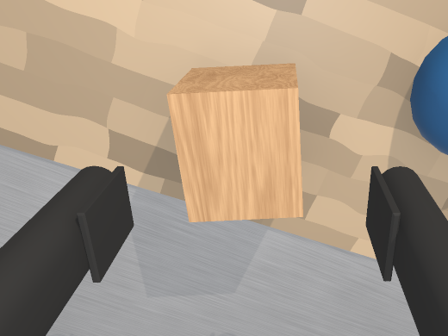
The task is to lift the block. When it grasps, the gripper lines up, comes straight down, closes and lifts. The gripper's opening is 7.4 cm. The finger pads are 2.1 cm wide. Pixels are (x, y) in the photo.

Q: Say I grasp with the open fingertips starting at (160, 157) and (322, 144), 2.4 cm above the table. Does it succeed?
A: Yes.
